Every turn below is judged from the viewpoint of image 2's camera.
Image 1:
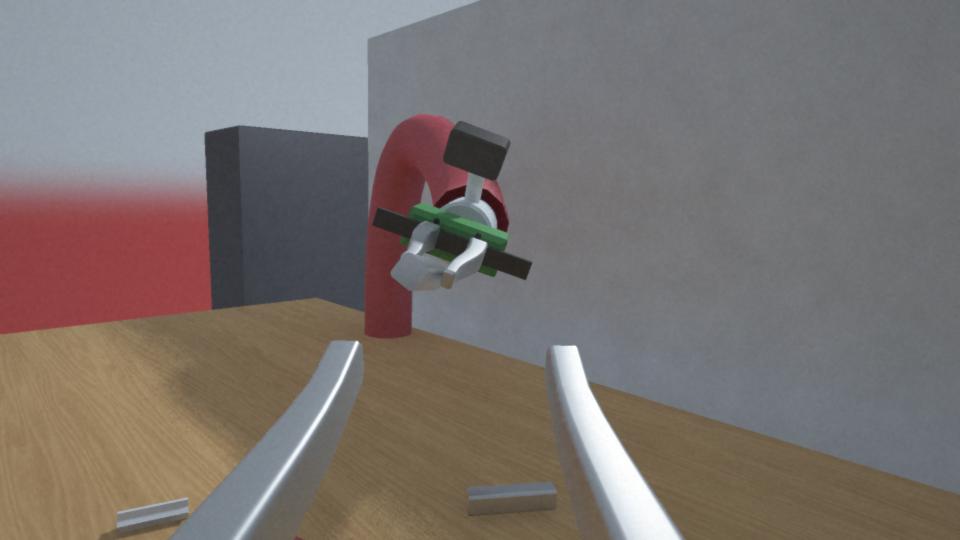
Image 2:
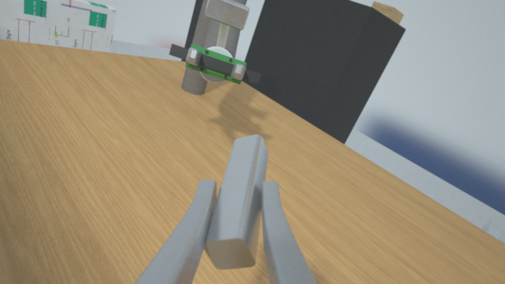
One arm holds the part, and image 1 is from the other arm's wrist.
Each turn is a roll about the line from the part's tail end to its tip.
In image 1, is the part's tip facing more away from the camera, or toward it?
Toward
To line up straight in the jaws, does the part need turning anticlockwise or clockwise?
Clockwise
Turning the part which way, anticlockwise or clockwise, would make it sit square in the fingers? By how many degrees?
19° clockwise
